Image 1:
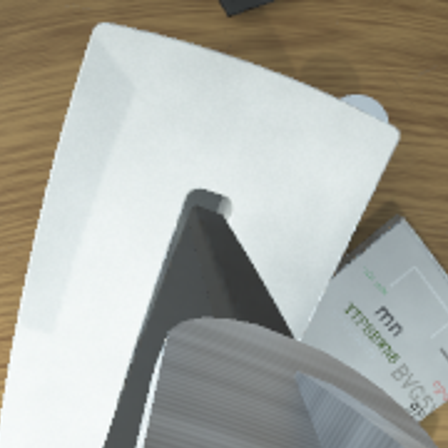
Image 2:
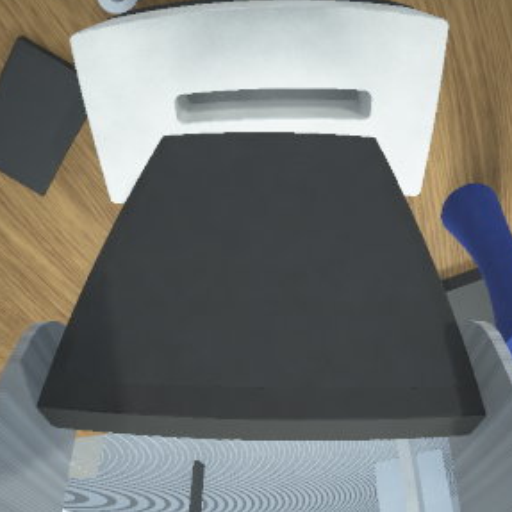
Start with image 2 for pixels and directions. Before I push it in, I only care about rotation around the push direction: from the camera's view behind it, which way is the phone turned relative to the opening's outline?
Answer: Clockwise
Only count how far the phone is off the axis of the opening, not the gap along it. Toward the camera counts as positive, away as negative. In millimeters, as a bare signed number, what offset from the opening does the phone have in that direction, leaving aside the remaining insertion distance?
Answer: -4.3
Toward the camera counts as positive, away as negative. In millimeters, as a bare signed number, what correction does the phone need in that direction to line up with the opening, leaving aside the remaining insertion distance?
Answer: 4.3
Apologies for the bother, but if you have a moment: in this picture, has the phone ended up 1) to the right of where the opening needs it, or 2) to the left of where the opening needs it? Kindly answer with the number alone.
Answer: 2
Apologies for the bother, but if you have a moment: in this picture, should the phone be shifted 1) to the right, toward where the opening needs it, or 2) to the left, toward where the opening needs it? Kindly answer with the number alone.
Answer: 1
